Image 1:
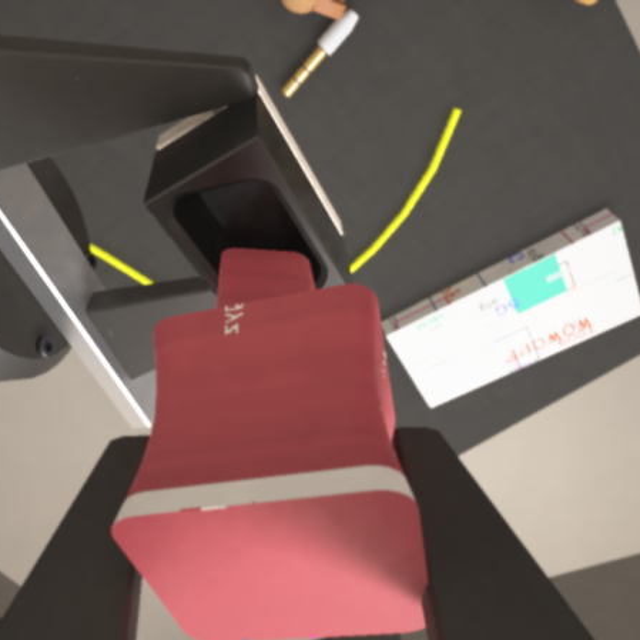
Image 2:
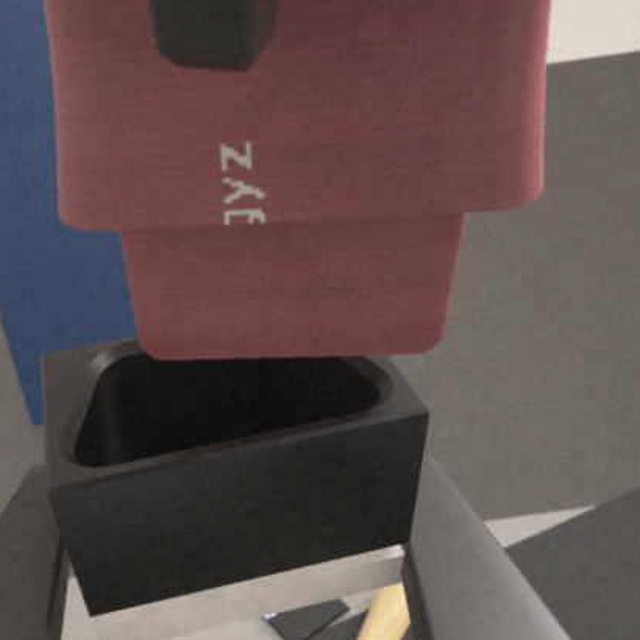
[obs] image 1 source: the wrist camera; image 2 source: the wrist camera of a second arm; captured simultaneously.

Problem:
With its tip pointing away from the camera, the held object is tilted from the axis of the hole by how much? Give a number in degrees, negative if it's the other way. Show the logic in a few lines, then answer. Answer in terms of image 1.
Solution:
If it were straight, the held object would be seen about 38° from end-on
It's seen about 39° from end-on
Its tail end leans 39 - 38 = 1° further from the camera, so its tip points nearer to the camera
Answer: -1
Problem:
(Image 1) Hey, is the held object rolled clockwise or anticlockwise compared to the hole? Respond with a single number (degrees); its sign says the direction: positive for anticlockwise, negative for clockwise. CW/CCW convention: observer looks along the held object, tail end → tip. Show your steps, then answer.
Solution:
Across its tip, its midline runs from (242, 310) to (315, 297)
Matched to the hole, that would run from (246, 318) to (312, 289)
So it's rolled about 17° clockwise
Answer: -17
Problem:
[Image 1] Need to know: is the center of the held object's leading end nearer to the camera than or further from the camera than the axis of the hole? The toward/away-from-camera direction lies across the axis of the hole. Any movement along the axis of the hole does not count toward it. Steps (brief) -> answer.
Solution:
Image 1: tip at (278, 304), hole at (255, 254)
Image 2: tip at (286, 315), hole at (215, 377)
Let g be the gap along the axis, d the offset away from image 1's camera, and s the offset to the right in image 1
s ≈ 3.3 mm
In image 1 it looks 7.9 mm out along the axis: 0.55 g + 0.84 d - 0.03 s = 7.9
In image 2 it looks 4.8 mm out along the axis: 0.78 g - 0.19 d + 0.59 s = 4.8
Solving: g = 5.2 mm, d = 6.1 mm
Answer: Further
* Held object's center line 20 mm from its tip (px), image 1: (279, 397)
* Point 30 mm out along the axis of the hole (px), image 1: (258, 390)
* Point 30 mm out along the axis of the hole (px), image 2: (179, 21)
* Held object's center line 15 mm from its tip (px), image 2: (285, 152)
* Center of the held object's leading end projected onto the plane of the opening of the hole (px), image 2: (286, 361)
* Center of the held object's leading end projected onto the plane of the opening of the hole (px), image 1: (277, 284)
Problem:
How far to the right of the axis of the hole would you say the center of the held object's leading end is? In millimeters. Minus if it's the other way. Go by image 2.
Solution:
6.8
